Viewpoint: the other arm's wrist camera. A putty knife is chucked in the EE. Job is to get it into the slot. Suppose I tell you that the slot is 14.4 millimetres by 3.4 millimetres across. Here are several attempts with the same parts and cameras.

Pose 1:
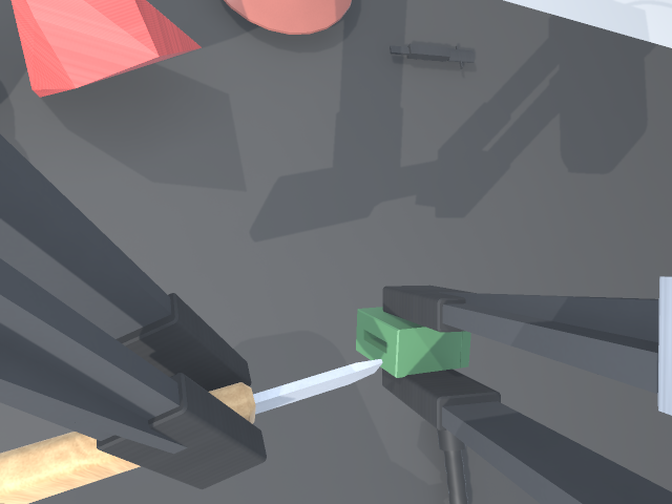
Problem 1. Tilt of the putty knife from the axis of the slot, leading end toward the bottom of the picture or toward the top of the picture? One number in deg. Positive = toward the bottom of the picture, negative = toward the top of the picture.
-8.8

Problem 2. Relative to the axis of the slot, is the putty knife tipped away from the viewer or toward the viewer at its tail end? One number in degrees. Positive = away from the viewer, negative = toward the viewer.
9.1

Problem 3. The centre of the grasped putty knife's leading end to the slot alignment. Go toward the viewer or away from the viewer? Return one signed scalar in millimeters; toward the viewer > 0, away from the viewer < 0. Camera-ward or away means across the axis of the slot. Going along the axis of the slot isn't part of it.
-6

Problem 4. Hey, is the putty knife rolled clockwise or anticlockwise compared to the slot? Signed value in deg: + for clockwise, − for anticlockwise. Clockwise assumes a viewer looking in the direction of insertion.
-39.4

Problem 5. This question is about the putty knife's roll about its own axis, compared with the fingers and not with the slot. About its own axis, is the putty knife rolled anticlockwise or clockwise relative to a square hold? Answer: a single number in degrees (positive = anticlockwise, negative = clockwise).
-13.9

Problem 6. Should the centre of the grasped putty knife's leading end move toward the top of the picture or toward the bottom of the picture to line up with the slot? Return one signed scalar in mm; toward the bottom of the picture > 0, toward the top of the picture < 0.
-7

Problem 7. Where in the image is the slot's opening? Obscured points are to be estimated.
[374, 341]

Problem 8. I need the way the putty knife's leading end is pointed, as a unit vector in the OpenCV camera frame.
[0.93, -0.21, 0.31]

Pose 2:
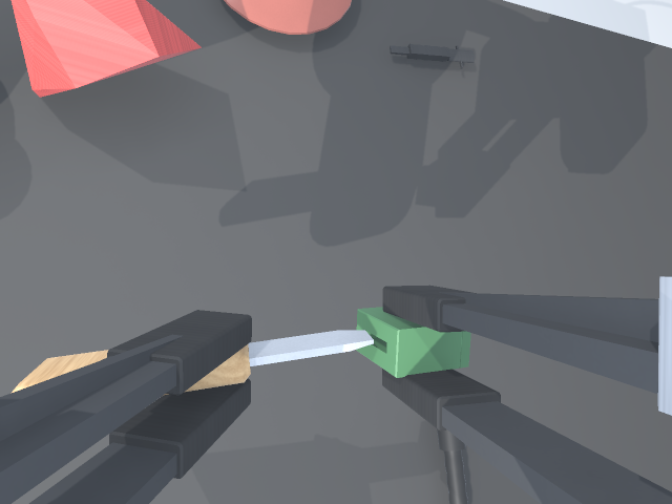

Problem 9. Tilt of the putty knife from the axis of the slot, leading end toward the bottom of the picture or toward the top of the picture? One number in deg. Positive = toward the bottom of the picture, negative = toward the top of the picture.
-2.0

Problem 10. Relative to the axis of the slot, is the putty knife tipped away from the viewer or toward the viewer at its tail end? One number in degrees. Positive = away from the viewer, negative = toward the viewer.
14.7

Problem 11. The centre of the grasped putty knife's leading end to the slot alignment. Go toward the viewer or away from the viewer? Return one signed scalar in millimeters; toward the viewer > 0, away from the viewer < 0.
1

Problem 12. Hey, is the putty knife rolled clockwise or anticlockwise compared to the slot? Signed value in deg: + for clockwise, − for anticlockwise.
0.0

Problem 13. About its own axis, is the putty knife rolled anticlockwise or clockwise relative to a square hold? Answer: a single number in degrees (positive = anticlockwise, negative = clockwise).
-0.8

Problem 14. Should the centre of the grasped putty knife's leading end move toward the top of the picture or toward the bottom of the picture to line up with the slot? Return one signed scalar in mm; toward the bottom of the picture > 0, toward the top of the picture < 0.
2

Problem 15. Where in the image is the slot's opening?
[374, 341]

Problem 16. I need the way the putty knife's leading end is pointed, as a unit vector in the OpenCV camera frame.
[0.98, -0.11, 0.19]

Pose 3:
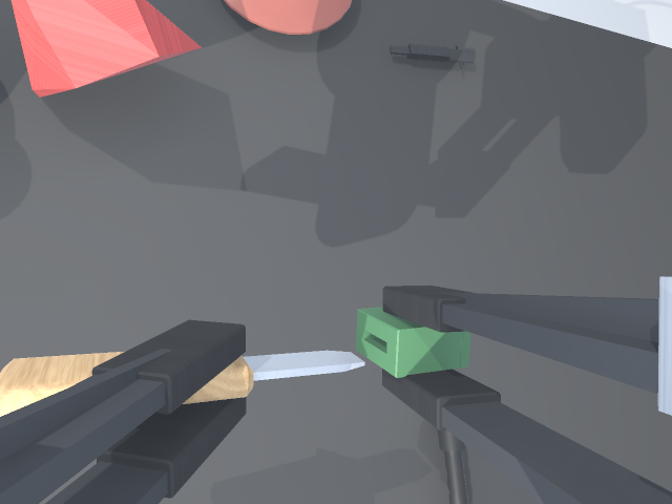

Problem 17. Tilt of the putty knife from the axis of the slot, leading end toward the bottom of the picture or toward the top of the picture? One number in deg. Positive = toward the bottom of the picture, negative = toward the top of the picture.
2.1

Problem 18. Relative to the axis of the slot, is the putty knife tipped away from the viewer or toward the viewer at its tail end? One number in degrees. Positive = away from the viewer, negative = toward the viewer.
-1.0

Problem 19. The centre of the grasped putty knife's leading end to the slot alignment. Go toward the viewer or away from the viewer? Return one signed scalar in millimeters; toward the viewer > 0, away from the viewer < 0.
9

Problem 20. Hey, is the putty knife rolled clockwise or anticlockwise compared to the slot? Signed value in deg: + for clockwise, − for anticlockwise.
0.0

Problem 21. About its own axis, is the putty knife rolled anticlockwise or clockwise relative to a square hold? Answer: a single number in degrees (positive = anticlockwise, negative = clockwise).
0.0

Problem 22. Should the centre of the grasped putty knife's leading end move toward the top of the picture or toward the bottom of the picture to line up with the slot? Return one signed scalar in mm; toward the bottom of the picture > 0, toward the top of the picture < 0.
-5

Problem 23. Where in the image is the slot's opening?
[374, 341]

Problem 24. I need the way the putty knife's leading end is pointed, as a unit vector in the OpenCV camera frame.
[0.90, 0.02, 0.43]

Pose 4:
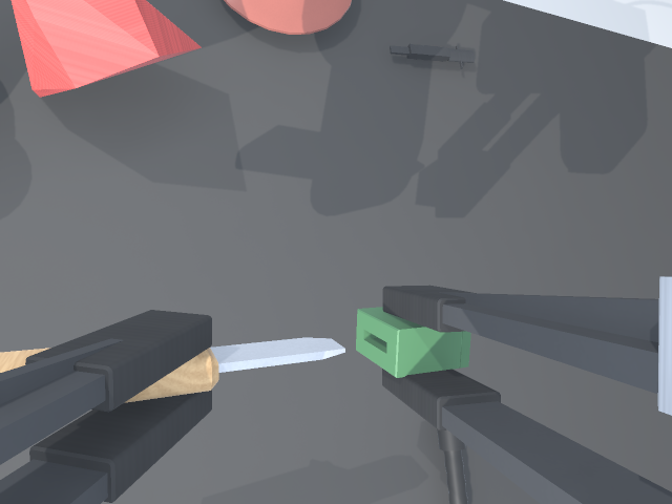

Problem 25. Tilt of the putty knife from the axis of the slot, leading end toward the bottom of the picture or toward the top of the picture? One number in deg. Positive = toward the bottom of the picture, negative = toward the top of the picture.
0.0

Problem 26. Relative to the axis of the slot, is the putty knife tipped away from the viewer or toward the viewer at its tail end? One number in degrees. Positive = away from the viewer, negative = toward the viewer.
0.0

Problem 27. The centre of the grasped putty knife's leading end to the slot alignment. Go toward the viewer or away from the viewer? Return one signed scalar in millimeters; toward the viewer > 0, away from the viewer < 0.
0

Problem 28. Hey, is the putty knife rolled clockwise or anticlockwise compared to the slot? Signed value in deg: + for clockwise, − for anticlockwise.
0.0

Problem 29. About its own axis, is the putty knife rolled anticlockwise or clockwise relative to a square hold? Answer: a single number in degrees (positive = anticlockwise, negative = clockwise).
0.0

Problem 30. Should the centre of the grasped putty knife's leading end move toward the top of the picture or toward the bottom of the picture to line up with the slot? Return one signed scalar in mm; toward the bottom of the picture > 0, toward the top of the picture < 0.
0

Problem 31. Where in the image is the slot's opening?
[374, 341]

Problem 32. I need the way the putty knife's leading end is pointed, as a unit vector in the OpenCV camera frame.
[0.91, -0.02, 0.42]

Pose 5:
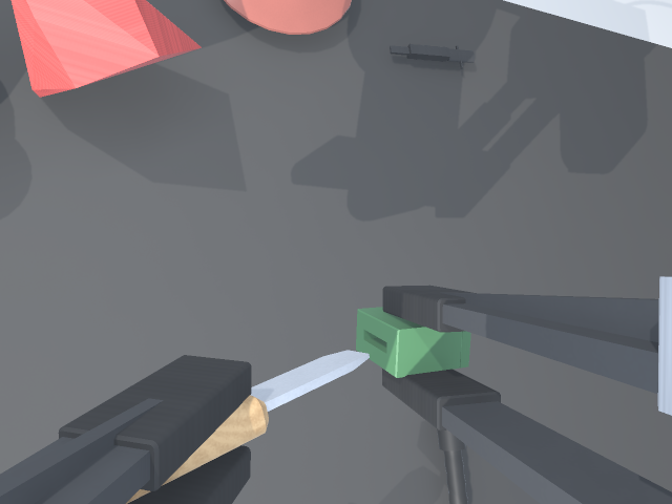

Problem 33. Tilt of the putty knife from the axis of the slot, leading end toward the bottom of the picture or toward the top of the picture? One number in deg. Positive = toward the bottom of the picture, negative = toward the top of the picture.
-13.5

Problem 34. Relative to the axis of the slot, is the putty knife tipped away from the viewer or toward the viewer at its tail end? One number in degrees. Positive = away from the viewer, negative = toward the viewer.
-10.4

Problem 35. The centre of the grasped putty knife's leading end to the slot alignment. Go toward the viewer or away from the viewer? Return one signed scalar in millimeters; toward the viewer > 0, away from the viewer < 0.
-2

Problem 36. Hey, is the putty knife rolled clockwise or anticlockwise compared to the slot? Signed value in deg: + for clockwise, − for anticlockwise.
-9.0

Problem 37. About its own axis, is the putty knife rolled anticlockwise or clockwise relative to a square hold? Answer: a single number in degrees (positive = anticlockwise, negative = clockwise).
9.5

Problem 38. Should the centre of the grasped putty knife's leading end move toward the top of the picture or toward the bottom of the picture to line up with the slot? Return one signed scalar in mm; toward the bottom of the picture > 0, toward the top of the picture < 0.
-3

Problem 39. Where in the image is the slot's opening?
[374, 341]

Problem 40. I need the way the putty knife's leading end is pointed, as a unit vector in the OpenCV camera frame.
[0.77, -0.20, 0.61]

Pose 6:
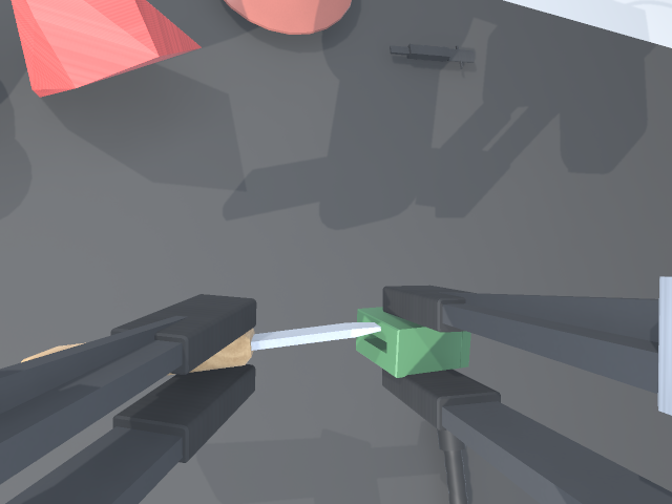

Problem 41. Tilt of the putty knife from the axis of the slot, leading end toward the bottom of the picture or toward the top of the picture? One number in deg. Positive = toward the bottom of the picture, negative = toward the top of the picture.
-1.1

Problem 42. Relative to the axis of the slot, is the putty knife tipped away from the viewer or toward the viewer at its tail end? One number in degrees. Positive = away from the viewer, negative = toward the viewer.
18.9

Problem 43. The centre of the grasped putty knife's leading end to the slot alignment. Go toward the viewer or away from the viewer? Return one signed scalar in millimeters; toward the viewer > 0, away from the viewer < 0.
-6

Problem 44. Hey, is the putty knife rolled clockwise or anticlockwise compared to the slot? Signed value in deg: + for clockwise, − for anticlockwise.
-9.2

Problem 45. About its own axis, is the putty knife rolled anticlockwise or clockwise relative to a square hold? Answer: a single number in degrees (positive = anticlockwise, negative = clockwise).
8.1

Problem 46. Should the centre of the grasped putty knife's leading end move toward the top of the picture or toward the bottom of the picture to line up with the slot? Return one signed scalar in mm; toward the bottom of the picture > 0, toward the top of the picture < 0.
4

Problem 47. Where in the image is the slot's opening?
[374, 341]

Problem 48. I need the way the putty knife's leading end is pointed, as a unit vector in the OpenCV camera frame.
[0.99, -0.10, 0.12]

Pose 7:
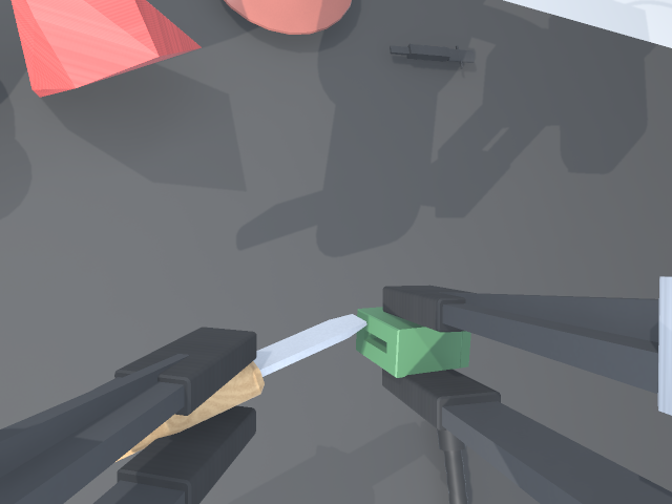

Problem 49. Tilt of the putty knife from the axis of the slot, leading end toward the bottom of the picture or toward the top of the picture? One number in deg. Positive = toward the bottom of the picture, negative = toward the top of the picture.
-17.0

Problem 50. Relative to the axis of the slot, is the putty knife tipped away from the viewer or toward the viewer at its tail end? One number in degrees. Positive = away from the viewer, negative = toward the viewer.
6.1

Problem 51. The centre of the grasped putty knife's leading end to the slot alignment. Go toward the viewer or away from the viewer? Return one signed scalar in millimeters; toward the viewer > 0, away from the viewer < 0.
8

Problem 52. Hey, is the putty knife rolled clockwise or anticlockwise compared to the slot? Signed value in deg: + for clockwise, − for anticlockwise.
0.4

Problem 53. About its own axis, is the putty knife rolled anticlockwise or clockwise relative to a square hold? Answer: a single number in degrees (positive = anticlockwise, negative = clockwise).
-1.5

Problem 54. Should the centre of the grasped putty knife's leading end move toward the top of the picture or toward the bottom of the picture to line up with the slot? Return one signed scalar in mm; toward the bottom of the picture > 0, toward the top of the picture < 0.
7

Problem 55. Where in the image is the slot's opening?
[374, 341]

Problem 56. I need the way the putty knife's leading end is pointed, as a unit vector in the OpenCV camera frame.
[0.87, -0.32, 0.36]

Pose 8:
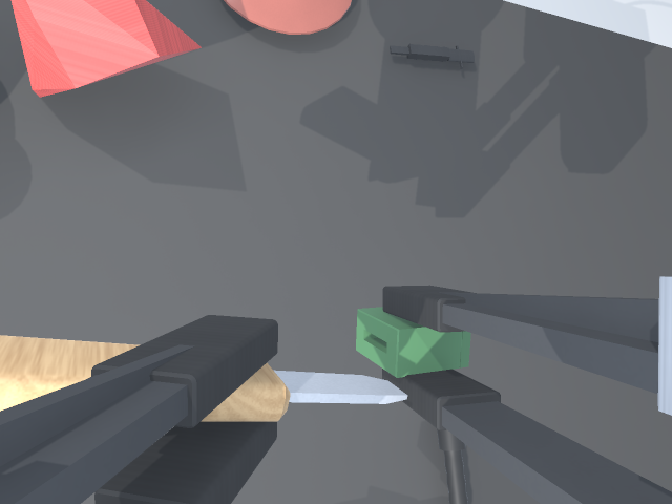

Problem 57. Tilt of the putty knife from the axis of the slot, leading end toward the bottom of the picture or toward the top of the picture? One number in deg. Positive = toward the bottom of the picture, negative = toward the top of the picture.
9.4

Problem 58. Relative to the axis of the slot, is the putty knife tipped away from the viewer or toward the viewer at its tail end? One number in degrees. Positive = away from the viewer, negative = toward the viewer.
-6.7

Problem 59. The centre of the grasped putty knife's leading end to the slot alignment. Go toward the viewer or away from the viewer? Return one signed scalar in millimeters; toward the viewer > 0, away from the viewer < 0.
-11

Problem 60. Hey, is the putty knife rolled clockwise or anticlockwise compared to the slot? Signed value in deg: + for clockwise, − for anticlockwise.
2.0

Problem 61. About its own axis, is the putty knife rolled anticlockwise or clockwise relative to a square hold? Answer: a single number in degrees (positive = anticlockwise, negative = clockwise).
-4.1

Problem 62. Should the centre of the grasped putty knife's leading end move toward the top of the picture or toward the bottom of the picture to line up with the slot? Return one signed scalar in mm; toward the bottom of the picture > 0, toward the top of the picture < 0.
-15

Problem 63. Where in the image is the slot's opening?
[374, 341]

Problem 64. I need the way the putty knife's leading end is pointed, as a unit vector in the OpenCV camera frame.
[0.86, 0.17, 0.47]
